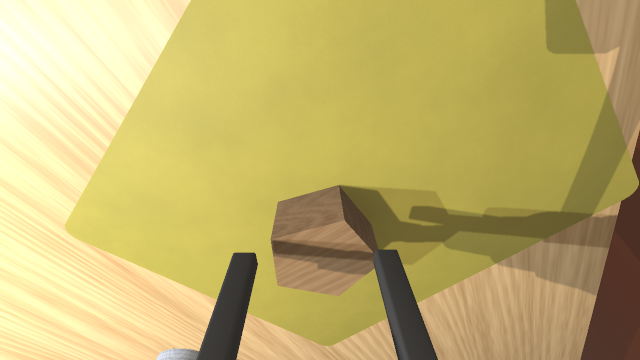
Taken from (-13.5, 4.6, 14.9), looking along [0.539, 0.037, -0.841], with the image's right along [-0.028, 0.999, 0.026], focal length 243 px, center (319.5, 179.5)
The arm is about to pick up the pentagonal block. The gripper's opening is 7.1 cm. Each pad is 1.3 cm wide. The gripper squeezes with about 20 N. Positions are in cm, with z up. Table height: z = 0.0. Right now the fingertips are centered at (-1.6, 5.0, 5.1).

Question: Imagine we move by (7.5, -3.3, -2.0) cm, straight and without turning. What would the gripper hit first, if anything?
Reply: The pentagonal block
